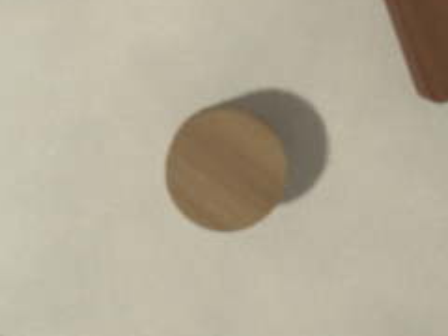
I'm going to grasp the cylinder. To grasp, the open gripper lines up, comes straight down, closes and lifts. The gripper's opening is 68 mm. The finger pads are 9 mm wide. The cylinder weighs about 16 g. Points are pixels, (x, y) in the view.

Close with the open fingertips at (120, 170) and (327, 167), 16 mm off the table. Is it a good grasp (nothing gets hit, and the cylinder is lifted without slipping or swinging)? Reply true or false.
true
